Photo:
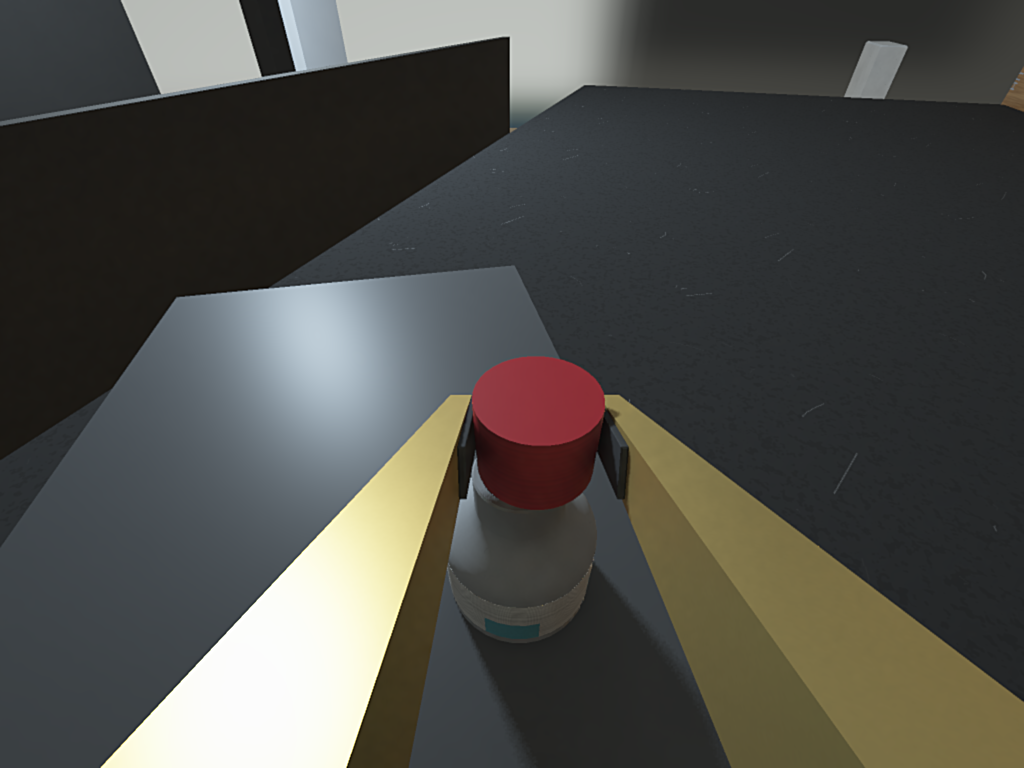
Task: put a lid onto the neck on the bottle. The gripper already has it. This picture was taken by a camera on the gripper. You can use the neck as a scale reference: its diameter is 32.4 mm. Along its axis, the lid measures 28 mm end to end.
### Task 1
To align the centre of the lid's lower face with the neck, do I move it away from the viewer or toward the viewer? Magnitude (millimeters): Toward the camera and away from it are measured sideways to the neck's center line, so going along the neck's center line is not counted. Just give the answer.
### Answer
away, 1.8 mm
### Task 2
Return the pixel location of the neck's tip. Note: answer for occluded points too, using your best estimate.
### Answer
[520, 470]
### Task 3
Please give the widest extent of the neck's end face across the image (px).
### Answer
94 px
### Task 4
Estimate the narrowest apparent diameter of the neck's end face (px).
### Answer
74 px
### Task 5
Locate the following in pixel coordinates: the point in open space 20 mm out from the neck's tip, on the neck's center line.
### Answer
[521, 428]
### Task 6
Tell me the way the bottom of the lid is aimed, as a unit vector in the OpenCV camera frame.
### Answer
[0.00, 0.76, 0.65]
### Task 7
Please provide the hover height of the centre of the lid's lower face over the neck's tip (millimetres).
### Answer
7.2 mm
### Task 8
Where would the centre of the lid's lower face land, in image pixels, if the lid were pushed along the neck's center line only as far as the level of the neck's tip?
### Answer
[534, 475]
